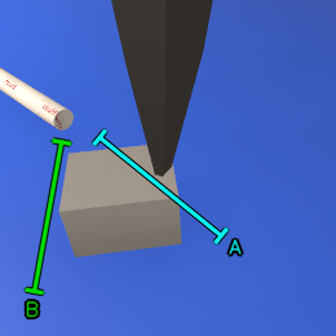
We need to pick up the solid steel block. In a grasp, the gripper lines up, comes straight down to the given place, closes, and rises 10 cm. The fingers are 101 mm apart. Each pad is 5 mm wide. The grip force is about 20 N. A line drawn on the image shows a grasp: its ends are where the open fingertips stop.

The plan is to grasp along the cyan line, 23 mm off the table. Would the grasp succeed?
No
